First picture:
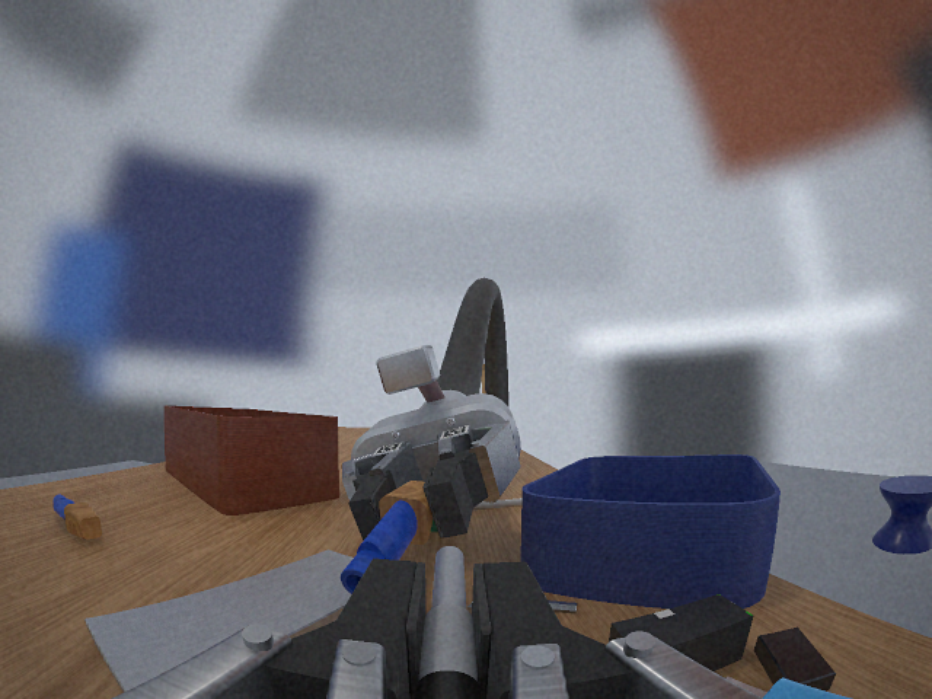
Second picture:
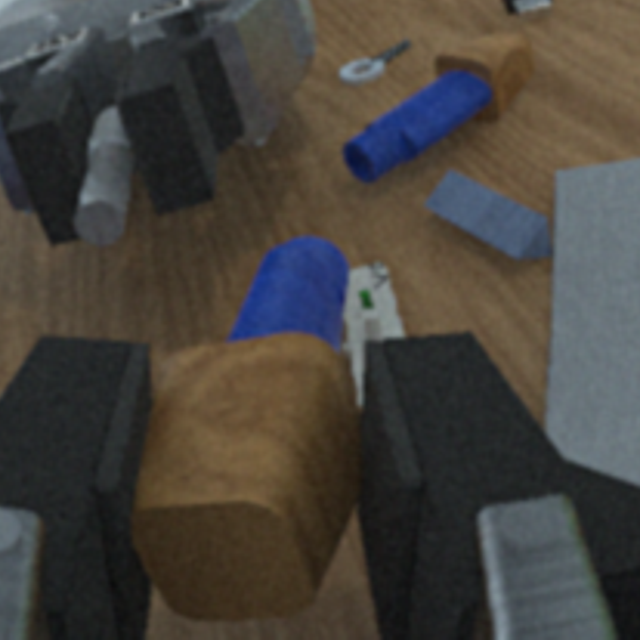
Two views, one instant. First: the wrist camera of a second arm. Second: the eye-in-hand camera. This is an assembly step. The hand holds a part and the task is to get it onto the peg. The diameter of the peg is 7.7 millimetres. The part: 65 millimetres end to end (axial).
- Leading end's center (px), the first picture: (357, 584)
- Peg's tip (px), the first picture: (449, 557)
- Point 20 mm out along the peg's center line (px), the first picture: (450, 528)
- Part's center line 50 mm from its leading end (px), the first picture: (410, 511)
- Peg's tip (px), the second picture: (99, 223)
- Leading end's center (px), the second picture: (309, 272)
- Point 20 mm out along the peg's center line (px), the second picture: (87, 282)
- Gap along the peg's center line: 6 mm
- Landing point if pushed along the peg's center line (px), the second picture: (302, 254)
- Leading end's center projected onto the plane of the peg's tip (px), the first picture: (352, 595)

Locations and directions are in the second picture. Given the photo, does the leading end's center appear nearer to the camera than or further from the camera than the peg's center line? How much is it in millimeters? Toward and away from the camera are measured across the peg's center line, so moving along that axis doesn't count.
Further, 8 mm

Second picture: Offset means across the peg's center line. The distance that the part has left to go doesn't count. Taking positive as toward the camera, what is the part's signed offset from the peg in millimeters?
-8 mm

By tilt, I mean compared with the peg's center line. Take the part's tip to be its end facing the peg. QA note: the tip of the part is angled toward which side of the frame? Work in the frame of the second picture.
Right

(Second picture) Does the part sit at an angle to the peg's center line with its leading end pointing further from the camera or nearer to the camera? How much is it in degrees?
Further, 4°

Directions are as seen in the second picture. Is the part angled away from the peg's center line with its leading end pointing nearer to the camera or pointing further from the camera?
Further
